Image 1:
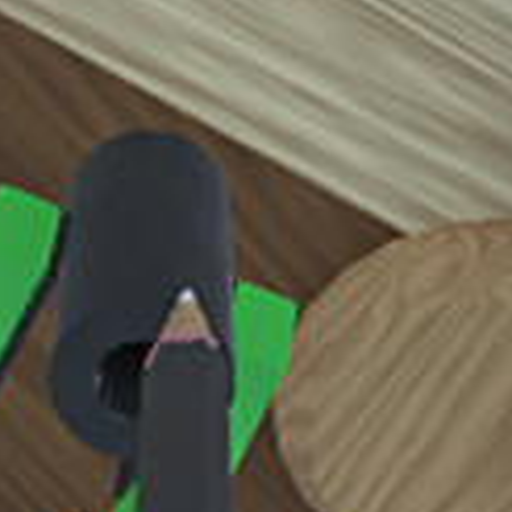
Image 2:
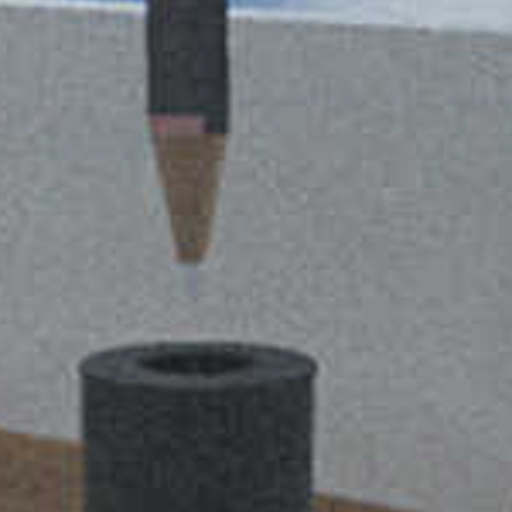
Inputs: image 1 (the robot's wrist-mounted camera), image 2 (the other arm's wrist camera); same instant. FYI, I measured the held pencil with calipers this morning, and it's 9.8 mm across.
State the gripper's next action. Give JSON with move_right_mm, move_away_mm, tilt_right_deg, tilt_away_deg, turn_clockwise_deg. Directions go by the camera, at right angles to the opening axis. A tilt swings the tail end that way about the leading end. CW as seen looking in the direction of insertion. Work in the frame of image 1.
{"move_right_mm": -5.4, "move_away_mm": 14.4, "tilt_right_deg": 1, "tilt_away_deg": 1, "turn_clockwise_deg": 0}
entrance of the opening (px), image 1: (142, 382)
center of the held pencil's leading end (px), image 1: (187, 294)
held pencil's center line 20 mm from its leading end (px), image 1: (185, 374)
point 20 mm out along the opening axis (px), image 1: (139, 467)
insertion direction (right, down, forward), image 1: [0.01, -0.62, 0.78]
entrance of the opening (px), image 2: (197, 362)
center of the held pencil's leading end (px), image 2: (192, 304)
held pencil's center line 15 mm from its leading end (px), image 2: (189, 161)
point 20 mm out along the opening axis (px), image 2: (197, 155)
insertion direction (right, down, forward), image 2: [0.00, 0.94, 0.34]
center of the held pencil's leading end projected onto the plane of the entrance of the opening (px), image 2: (192, 334)
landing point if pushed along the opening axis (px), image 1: (187, 281)
